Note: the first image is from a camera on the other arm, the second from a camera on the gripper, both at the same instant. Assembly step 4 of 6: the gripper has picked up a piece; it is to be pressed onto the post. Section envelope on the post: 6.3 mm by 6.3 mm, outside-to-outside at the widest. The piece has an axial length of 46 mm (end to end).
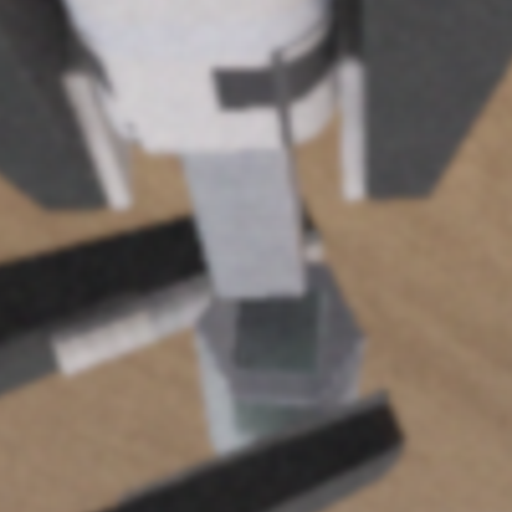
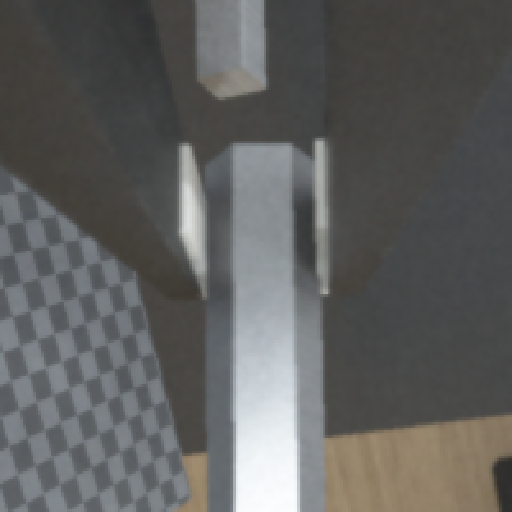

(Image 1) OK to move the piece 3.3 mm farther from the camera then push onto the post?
Not yet. Swing the piece's tail end 2.3° right, pivoting on its leading end. Turn it 5.4° clockwise, as seen from its tail end. Then make that move, and guide it straight on.
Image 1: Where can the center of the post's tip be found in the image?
(259, 253)
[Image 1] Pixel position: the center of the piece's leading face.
(280, 329)
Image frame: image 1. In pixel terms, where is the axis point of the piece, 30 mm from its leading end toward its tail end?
(280, 412)
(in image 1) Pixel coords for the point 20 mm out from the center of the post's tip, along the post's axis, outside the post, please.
(272, 321)
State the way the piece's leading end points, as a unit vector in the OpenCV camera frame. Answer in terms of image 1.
[-0.02, -0.18, -0.98]
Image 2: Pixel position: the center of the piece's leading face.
(261, 163)
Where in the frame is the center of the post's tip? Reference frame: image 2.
(231, 83)
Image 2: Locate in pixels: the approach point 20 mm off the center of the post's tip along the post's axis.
(235, 248)
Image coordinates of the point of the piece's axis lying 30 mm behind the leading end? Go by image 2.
(265, 415)
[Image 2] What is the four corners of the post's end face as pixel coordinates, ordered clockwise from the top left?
(195, 78), (244, 67), (267, 88), (219, 99)
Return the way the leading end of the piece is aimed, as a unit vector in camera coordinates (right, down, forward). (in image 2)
[-0.01, -0.99, 0.14]
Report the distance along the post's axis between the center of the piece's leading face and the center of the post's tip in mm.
9.9 mm
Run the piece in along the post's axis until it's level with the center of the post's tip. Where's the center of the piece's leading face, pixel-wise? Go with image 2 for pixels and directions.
(259, 81)
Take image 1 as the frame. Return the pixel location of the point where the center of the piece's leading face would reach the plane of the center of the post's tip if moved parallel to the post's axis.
(274, 295)
